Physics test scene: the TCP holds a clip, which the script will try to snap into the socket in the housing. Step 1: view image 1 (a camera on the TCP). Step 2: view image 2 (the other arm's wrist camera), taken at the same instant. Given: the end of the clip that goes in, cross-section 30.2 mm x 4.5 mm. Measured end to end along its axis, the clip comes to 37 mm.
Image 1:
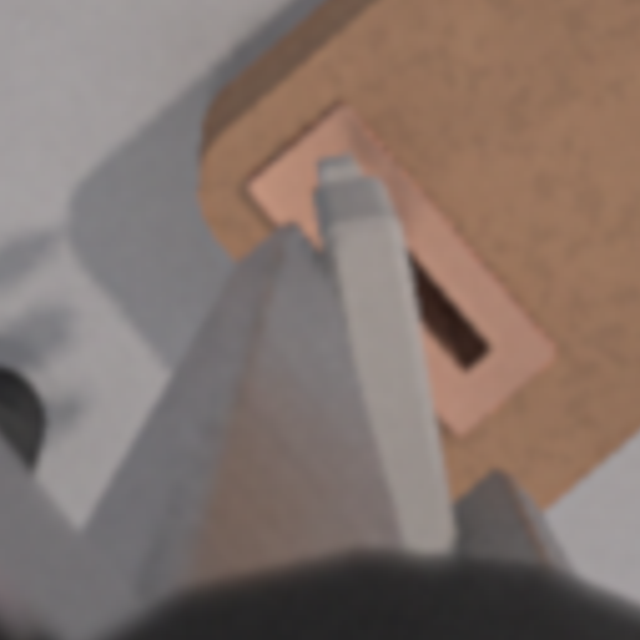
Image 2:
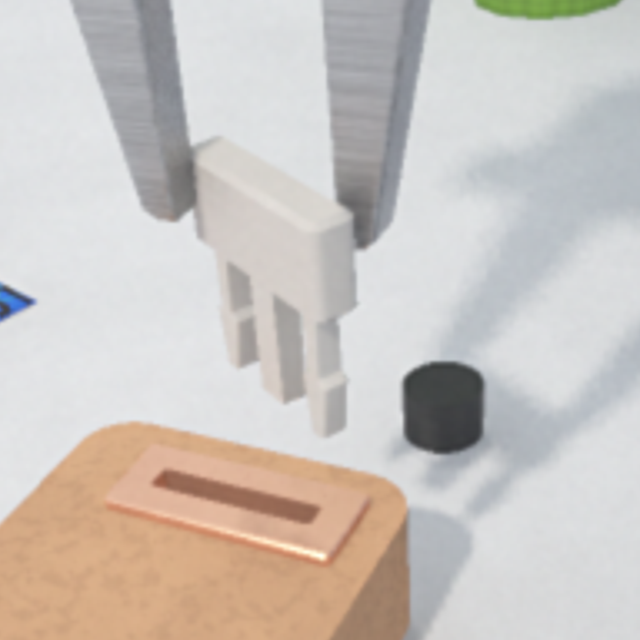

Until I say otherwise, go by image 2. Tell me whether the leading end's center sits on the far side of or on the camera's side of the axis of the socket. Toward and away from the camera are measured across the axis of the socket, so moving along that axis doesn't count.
Camera's side
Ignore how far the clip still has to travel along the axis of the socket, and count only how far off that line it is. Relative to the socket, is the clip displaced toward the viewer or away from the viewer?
Toward the viewer
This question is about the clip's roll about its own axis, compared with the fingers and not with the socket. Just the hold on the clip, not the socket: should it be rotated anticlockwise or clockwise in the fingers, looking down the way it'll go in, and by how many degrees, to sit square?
Anticlockwise, 31°
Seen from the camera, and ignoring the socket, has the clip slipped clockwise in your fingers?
Yes
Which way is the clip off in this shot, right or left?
It's off to the right.
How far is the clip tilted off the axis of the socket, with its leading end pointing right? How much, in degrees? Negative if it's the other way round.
0
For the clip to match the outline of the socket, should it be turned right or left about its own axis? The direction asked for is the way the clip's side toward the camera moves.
Right
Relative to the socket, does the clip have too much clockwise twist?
Yes.
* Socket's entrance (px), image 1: x=401, y=270
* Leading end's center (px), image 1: x=354, y=272
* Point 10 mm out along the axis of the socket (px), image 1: x=410, y=298
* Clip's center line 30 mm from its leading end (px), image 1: x=384, y=378
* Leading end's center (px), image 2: x=285, y=393
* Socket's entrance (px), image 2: x=234, y=495
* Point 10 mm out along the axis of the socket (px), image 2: x=228, y=449
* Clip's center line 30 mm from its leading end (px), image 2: x=267, y=220
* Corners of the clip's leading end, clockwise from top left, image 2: x=228, y=362, x=251, y=352, x=347, y=428, x=322, y=440
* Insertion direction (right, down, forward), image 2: [0.10, 0.77, 0.63]
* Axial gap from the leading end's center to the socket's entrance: 22.9 mm
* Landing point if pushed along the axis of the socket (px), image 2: x=295, y=506
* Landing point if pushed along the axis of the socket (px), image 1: x=338, y=211
